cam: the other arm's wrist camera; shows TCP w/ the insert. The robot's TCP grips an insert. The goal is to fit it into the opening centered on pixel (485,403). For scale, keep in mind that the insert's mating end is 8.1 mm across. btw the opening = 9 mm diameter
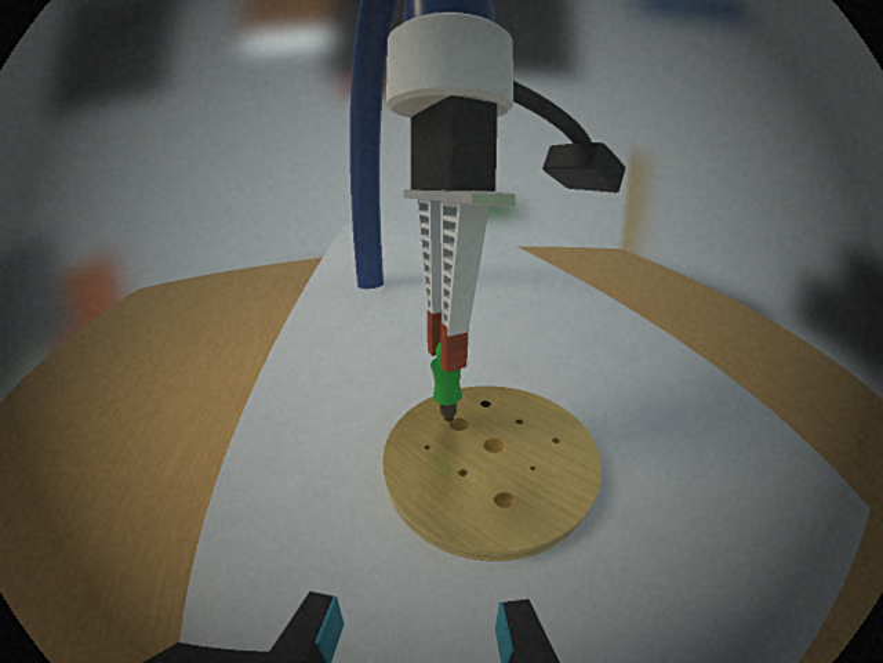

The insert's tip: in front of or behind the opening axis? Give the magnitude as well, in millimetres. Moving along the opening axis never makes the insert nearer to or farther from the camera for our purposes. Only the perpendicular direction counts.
26.3 mm in front

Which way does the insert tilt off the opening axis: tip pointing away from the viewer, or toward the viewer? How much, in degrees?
4° away
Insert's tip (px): x=448, y=418
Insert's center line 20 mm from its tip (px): x=447, y=399
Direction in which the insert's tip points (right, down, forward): [0.05, 0.87, 0.50]
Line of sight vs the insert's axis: 44°
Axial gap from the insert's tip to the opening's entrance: 4.8 mm
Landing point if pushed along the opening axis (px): x=448, y=422
